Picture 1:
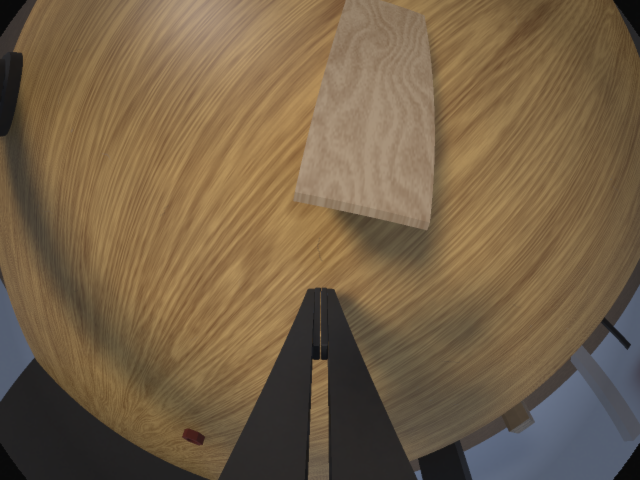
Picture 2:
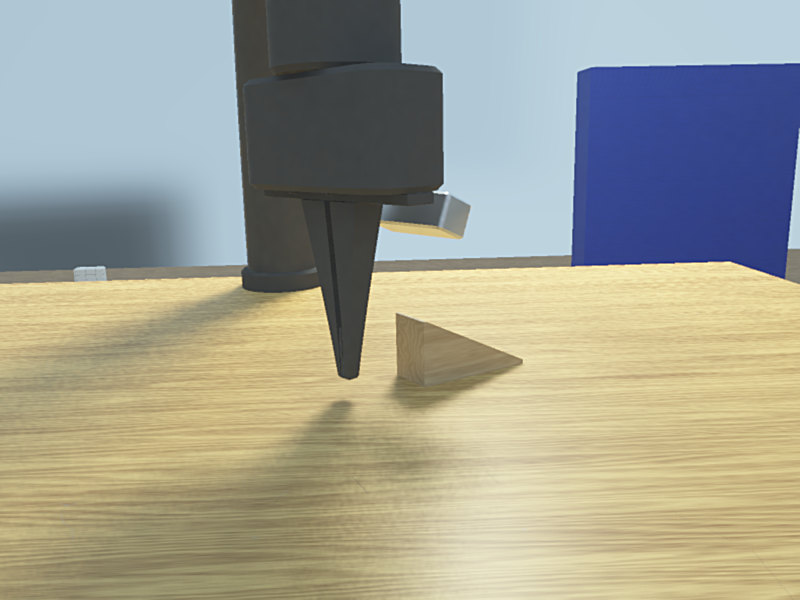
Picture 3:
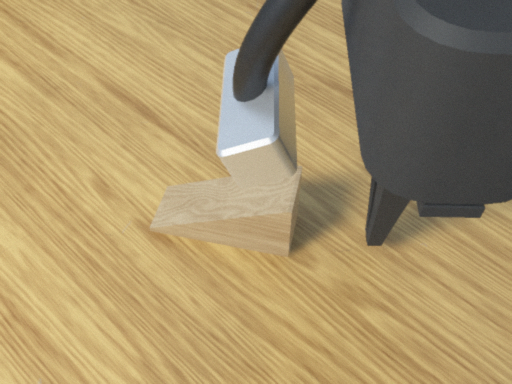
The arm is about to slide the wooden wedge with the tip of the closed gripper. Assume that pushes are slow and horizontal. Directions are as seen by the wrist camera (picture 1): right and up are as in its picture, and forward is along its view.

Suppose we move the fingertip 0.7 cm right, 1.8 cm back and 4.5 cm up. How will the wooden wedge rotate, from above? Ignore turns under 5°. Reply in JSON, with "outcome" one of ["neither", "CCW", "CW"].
{"outcome": "neither"}
